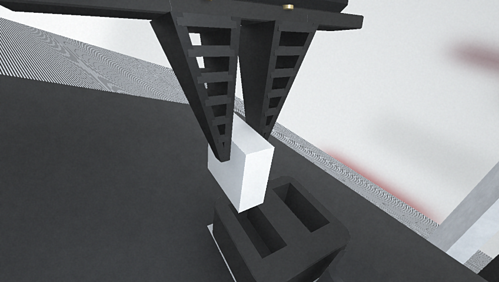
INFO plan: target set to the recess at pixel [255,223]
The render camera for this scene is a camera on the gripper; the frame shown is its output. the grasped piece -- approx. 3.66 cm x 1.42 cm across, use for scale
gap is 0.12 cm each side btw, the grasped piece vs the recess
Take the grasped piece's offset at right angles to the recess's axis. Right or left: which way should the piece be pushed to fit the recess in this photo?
It should be pushed to the right.
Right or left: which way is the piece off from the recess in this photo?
It's off to the left.
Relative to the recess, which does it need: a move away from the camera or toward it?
toward
